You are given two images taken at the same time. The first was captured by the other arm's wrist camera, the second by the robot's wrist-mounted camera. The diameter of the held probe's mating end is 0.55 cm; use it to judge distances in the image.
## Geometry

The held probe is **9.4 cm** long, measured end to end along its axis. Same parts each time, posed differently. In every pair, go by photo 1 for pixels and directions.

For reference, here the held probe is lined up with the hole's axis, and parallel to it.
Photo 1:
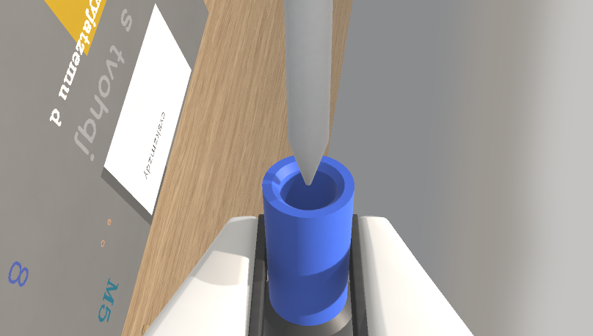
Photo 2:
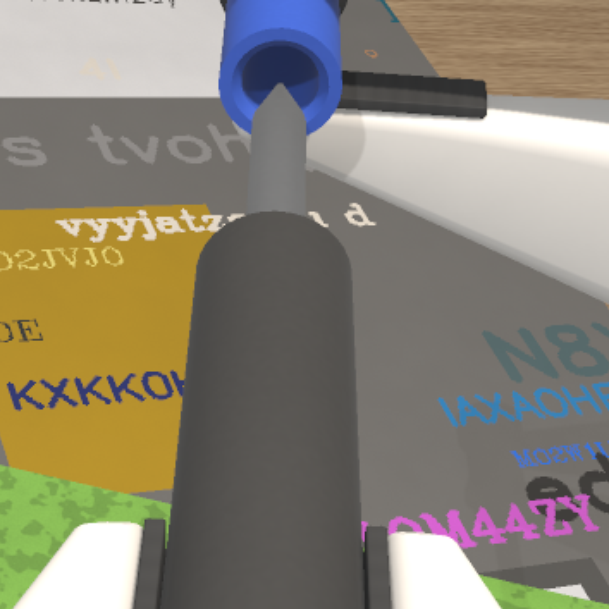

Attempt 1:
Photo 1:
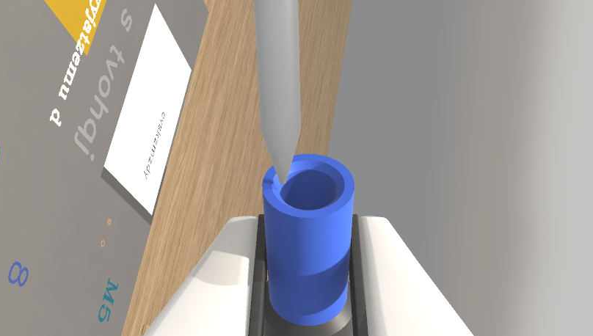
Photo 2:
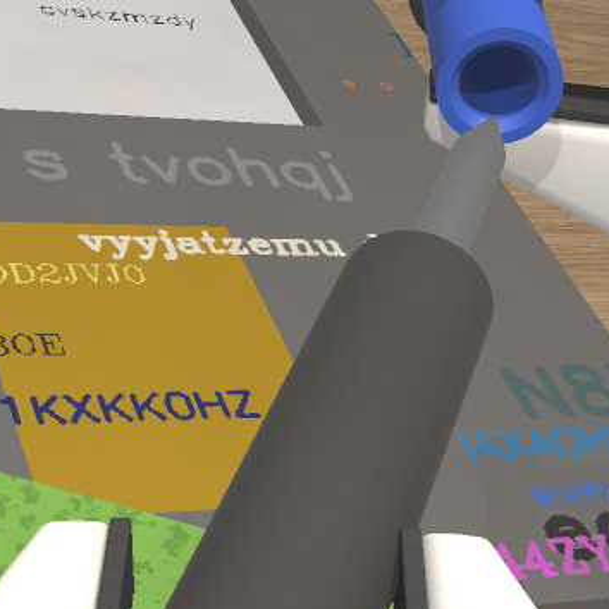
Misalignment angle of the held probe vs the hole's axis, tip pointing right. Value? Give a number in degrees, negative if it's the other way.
1

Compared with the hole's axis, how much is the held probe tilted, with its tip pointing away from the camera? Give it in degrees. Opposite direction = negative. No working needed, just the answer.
-16
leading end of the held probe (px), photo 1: x=282, y=183

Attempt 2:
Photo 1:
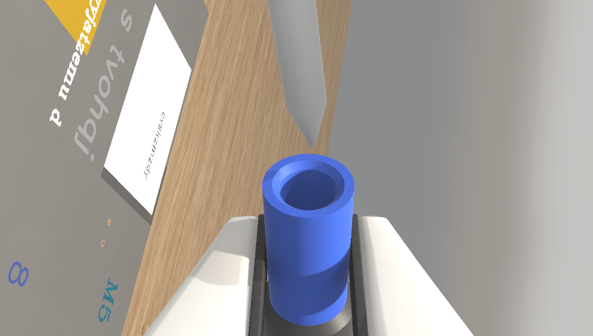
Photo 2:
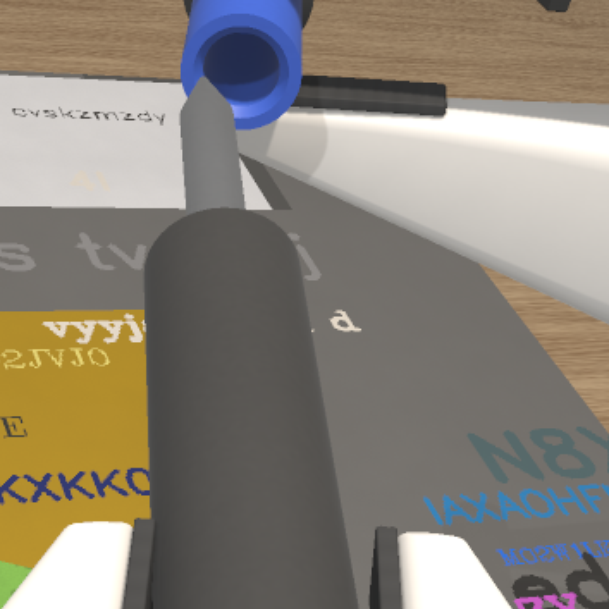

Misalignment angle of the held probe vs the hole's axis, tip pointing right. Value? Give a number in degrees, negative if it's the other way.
6

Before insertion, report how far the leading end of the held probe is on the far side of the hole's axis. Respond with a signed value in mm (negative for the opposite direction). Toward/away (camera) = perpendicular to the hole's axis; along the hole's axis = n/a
3.9

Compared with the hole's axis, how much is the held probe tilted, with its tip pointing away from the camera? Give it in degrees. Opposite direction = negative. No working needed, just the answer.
6
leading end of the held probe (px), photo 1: x=312, y=144

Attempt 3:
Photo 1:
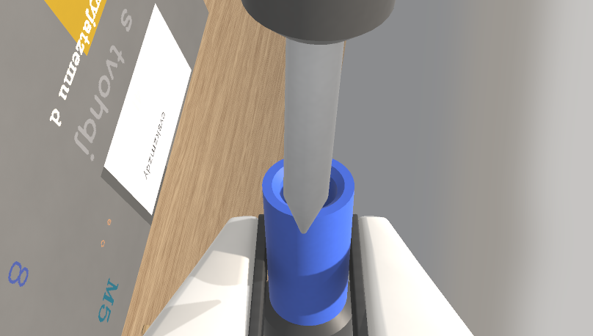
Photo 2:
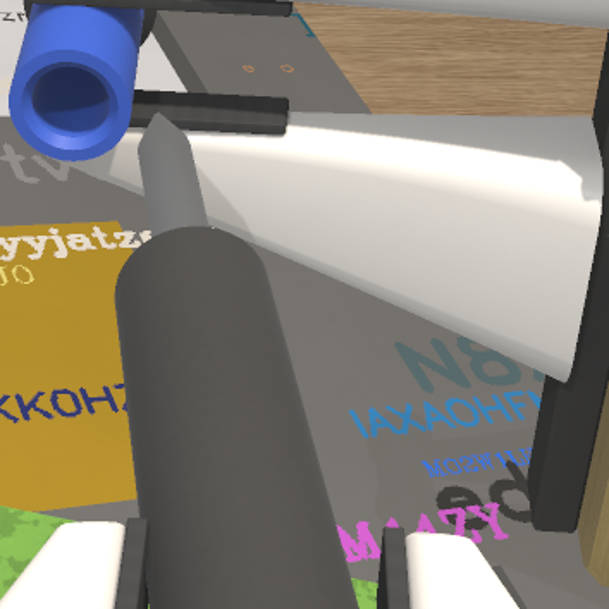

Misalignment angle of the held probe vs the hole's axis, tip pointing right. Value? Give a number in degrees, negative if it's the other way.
-2

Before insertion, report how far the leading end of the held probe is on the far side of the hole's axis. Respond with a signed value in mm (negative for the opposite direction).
-9.3

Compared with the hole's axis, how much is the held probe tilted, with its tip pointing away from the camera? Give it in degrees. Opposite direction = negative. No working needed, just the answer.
7
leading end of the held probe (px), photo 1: x=303, y=231

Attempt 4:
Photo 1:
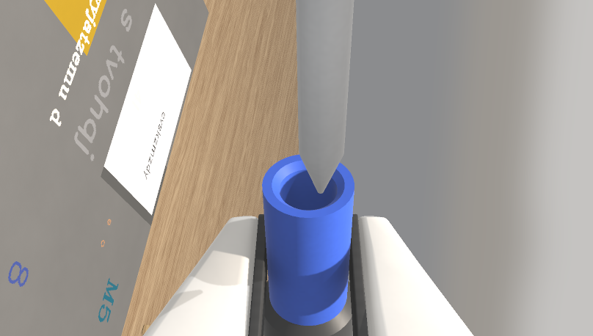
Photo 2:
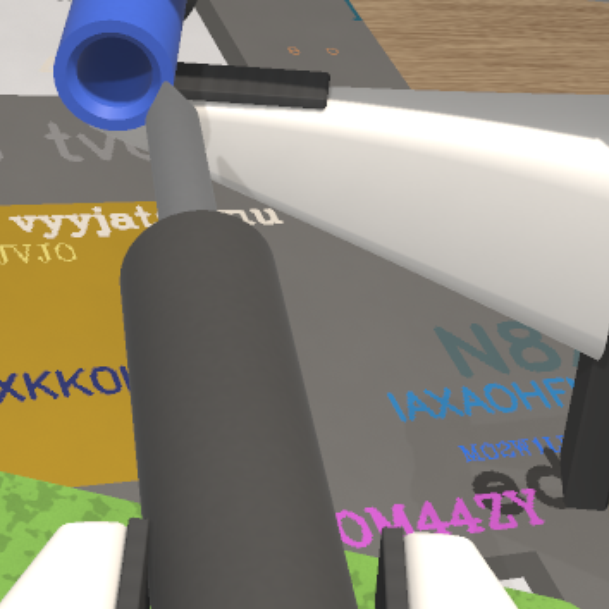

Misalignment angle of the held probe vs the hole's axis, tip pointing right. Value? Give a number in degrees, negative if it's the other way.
0

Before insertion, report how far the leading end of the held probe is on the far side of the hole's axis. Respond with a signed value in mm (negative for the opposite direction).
-6.0

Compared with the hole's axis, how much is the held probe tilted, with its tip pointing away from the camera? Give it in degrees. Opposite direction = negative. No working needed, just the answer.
9
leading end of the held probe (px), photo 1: x=320, y=191

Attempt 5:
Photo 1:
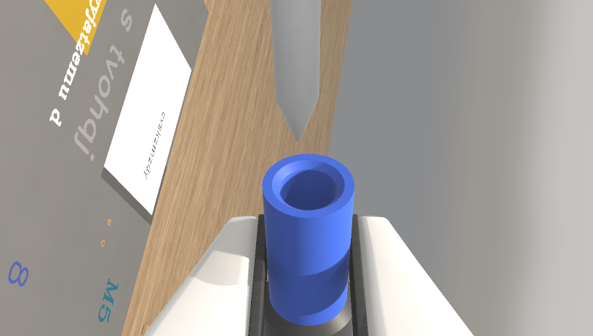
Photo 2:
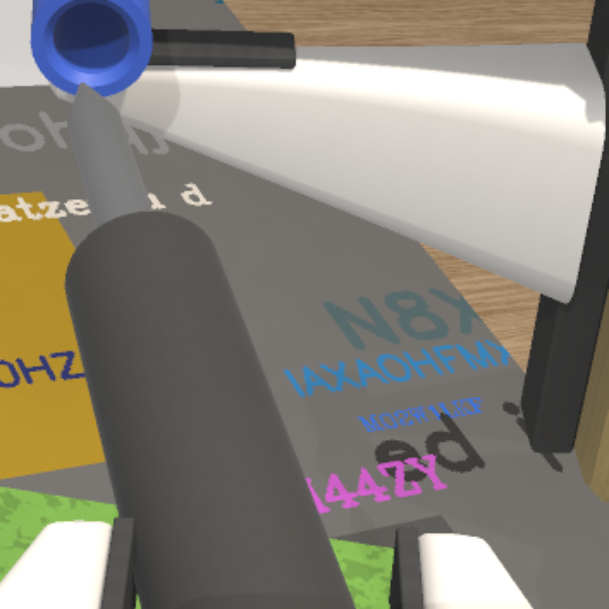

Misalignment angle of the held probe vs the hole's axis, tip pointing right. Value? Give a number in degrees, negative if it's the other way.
0

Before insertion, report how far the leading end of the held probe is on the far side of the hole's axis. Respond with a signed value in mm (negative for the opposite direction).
1.0

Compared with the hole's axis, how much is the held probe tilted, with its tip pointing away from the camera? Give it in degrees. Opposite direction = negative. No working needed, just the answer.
8
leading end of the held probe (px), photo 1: x=298, y=139
